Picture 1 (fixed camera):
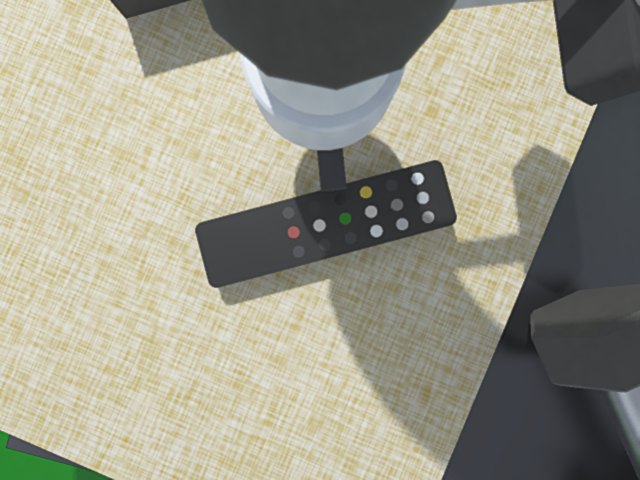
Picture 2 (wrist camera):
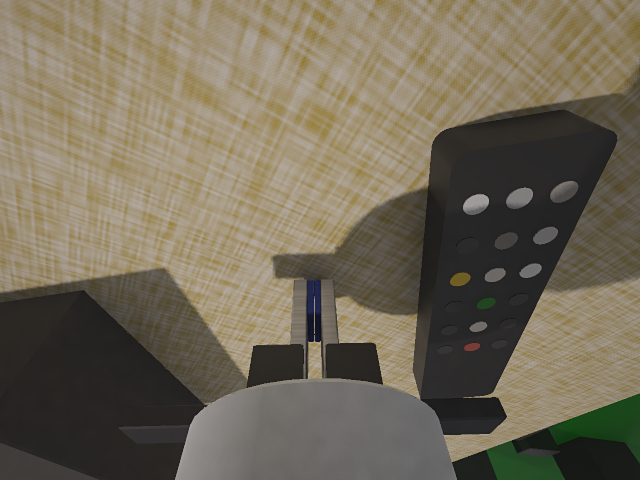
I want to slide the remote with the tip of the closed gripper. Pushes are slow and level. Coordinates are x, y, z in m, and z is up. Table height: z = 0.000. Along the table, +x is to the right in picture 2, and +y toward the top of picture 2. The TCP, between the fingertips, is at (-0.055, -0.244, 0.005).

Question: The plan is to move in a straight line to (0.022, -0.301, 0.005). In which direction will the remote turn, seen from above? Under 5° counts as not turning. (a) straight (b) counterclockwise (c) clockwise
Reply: b

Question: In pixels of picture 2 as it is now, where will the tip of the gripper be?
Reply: (454, 358)

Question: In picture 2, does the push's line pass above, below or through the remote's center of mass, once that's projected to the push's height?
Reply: Below it

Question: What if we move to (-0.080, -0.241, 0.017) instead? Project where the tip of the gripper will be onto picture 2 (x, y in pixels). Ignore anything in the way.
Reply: (248, 314)

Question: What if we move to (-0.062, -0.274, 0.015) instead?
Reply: (300, 352)

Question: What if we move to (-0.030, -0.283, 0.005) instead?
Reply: (364, 342)
